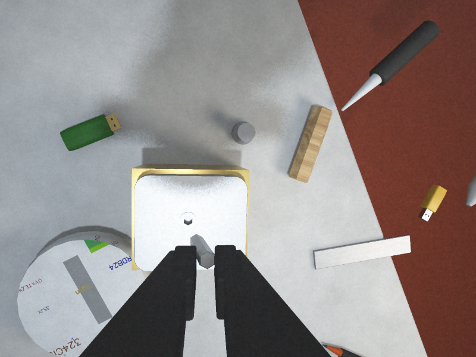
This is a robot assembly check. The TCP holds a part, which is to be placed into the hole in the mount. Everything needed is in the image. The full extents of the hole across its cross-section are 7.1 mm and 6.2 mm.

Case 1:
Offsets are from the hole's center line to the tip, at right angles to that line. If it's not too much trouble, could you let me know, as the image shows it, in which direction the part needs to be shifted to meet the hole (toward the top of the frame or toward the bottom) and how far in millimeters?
Toward the bottom of the frame, 10.2 mm
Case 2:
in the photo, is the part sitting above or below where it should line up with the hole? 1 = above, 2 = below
1
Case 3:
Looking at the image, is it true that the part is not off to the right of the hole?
No
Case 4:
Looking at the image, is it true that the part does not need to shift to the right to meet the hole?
Yes
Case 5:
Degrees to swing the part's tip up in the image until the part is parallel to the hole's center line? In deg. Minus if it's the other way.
5
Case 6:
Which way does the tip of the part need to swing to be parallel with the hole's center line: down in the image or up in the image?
up
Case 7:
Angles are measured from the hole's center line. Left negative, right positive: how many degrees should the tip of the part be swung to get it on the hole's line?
5°
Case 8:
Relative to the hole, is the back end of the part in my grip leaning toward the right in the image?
Yes
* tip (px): (196, 240)
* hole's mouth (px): (188, 220)
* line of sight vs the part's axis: 12°
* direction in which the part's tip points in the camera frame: [-0.22, 0.02, 0.98]
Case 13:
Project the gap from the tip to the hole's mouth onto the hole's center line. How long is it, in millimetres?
Can't tell exactly from nearly end-on: roughly 73 to 99 mm. A look from the side would settle it.
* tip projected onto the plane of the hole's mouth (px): (193, 206)
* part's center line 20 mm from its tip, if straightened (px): (197, 254)
